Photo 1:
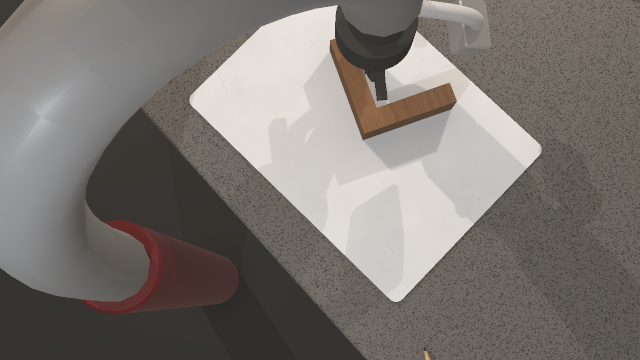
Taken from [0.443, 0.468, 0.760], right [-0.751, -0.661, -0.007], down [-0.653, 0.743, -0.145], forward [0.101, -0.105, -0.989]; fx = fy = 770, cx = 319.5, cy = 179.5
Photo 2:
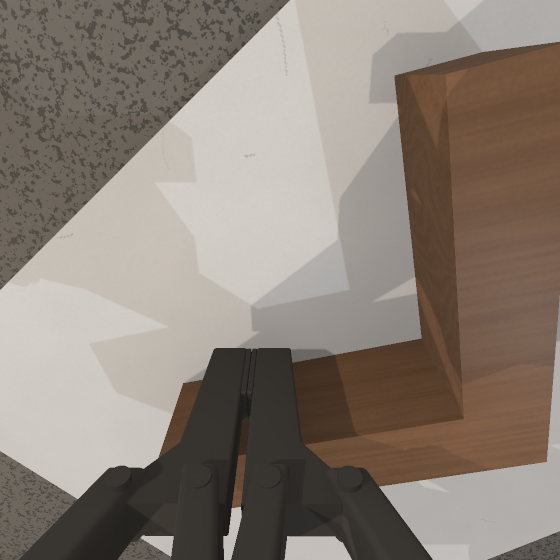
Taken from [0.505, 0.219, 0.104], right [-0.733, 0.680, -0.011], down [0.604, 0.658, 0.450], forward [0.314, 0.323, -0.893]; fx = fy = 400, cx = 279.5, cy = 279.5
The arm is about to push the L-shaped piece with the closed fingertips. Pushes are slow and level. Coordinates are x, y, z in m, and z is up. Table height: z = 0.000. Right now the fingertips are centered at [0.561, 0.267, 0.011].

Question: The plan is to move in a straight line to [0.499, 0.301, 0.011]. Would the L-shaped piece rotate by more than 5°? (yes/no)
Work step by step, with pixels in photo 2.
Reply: The push goes from [252, 361] to [506, 311].
In photo 2, it goes mostly right.
The center of mass is at [389, 351]. Projected to the push's height, it's at [385, 338].
The push's line passes through the center of mass.
Pushing right, through the center of mass, slides it with almost no turn.
Answer: no
